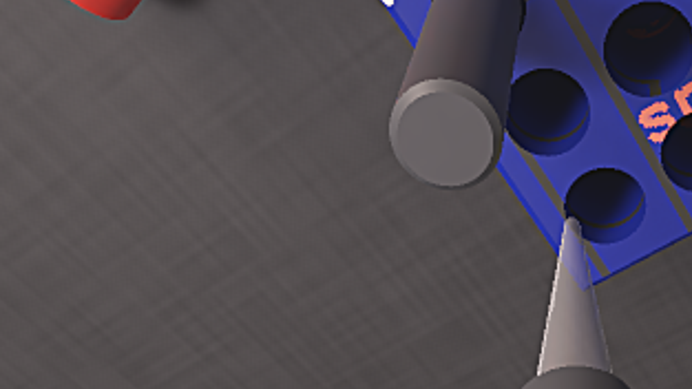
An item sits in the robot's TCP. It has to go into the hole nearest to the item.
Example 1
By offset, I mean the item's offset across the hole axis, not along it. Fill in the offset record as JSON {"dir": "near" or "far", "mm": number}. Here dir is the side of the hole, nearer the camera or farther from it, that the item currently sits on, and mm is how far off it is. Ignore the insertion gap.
{"dir": "near", "mm": 2.4}
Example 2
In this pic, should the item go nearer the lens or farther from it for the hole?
Farther
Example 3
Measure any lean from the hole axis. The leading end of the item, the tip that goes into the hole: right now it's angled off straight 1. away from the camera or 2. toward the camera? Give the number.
2
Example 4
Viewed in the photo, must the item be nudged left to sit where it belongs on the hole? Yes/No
Yes
